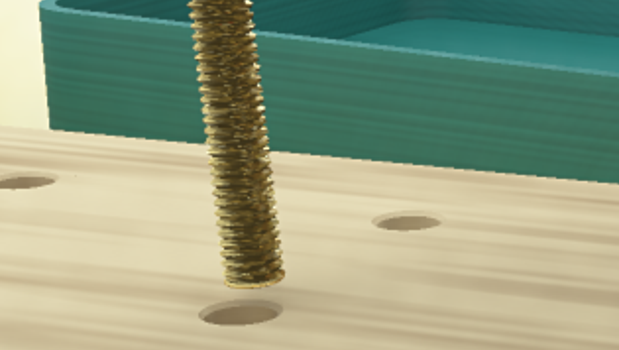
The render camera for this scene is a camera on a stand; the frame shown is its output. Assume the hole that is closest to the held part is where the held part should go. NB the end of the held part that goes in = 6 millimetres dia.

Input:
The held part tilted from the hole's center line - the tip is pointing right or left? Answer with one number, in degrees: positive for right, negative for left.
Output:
3.1
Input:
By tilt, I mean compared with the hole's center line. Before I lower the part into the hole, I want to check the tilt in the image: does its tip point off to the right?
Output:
Yes
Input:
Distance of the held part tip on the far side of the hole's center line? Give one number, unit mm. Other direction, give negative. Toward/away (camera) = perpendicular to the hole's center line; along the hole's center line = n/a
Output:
3
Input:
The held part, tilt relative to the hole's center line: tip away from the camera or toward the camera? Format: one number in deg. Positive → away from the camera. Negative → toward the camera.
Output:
-1.6
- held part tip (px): [254, 280]
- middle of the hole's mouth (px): [241, 312]
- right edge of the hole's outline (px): [278, 309]
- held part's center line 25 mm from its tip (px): [222, 23]
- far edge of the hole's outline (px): [240, 301]
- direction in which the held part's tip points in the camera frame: [0.06, 0.96, 0.28]
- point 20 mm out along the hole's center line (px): [227, 106]
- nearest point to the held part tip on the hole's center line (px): [239, 290]
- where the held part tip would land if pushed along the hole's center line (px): [256, 301]
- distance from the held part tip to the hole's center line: 3 mm
